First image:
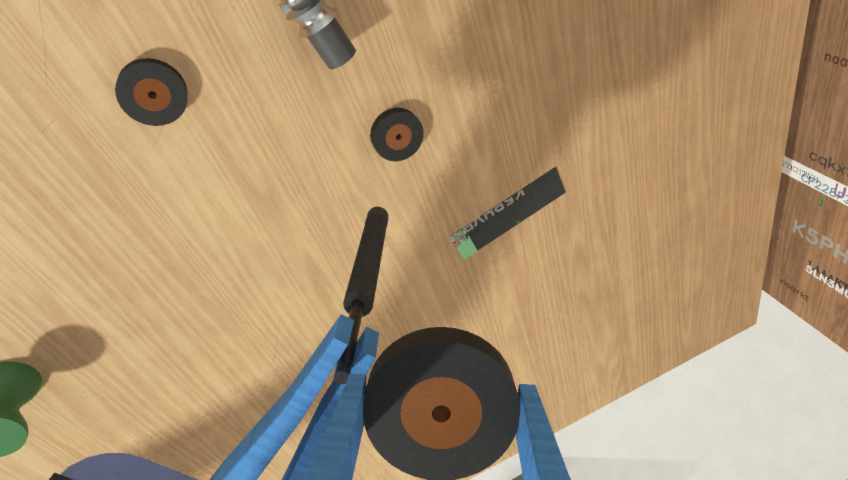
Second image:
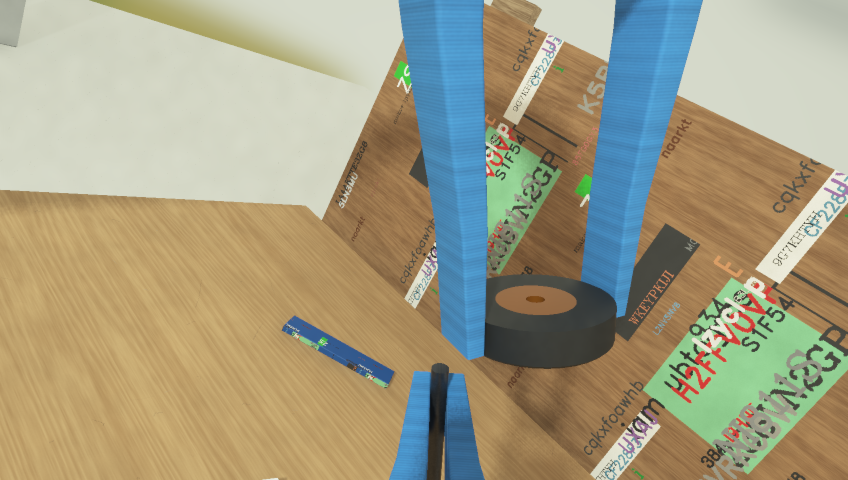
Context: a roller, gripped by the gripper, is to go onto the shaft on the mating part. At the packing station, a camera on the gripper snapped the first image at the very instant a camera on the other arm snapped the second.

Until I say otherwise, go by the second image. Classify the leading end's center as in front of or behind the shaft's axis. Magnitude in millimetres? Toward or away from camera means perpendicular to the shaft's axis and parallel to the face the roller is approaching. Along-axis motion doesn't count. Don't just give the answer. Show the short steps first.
The second image: leading end at x=534, y=333, shaft at x=440, y=368
The first image: leading end at x=440, y=393, shaft at x=341, y=377
Let g be the gap along the axis, d the offset away from the second image's camera, and s the offset to the right in the second image
s ≈ 21.6 mm
In the second image it looks 10.3 mm out along the axis: 0.83 g + 0.56 d - 0.06 s = 10.3
In the first image it looks -0.9 mm out along the axis: 0.61 g - 0.73 d + 0.32 s = -0.9
Solving: g = 4.3 mm, d = 14.3 mm
=> Behind, 14.3 mm

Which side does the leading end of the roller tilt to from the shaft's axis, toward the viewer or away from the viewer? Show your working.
Leading end at x=534, y=333
10 mm back along its center line: x=535, y=295
If it were straight, that would be at x=539, y=297
The difference has a component of 1.6 px away from the viewer
At about 1.82 px/mm, that's 1.6 / 1.82 = 0.9 mm
Its rear end leans asin(0.9 / 10) = 5° that way, so its leading end points toward the viewer
=> Toward
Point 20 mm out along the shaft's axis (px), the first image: x=329, y=431
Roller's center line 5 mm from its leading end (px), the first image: x=441, y=404
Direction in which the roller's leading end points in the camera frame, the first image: [0.01, -0.26, 0.97]
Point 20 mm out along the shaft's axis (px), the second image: x=445, y=291
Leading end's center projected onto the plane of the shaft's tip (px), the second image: x=532, y=347
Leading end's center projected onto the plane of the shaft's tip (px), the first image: x=440, y=383

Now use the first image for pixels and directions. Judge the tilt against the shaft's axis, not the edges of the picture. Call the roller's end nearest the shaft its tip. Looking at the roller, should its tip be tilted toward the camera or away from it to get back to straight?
toward
